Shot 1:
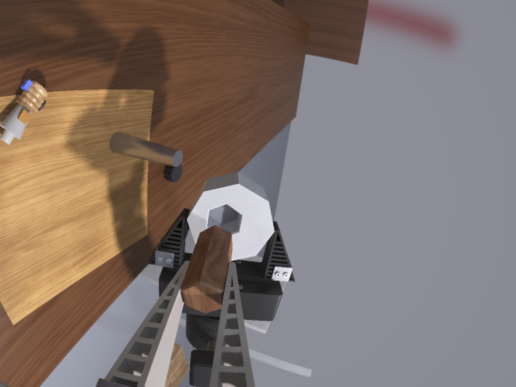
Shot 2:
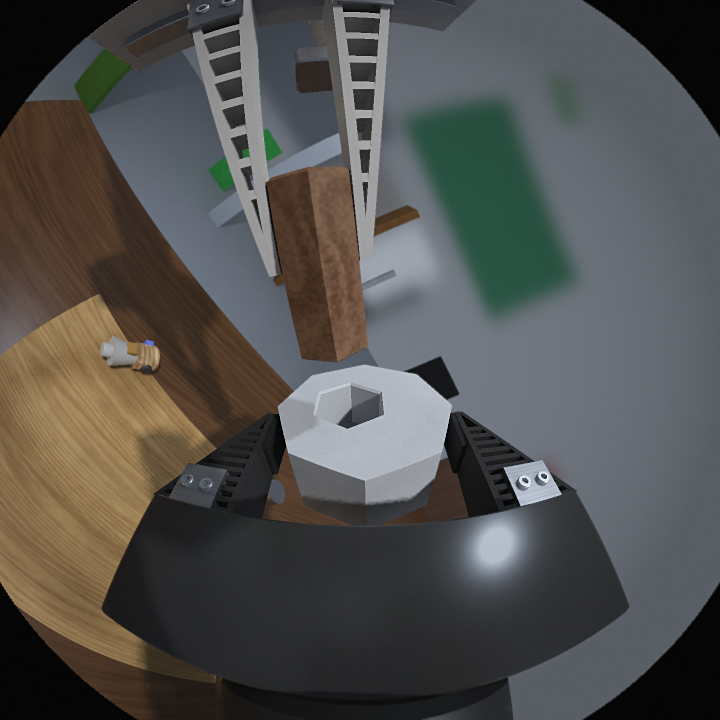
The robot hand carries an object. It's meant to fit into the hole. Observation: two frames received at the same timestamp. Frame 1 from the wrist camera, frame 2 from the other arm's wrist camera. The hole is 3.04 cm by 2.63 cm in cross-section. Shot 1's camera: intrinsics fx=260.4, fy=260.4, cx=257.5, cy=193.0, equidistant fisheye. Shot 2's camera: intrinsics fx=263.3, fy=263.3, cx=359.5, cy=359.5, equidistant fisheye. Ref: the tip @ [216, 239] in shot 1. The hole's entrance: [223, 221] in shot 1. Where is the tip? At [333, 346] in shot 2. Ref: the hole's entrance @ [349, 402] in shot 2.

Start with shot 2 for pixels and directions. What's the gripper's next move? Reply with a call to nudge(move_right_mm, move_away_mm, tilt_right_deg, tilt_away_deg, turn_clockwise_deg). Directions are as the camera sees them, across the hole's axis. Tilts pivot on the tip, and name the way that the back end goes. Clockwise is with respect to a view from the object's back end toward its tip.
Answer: nudge(4.8, 1.8, 5, 4, 12)
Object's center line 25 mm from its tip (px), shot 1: [211, 261]
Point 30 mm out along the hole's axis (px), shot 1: [223, 240]
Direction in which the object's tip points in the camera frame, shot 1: [0.00, -0.40, 0.92]
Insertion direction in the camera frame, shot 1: [-0.10, -0.35, 0.93]
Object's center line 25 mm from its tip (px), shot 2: [322, 278]
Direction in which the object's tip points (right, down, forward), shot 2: [0.10, 0.85, 0.52]
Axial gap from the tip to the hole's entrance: 27 mm
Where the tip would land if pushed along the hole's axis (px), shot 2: [337, 406]
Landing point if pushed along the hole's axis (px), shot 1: [218, 223]
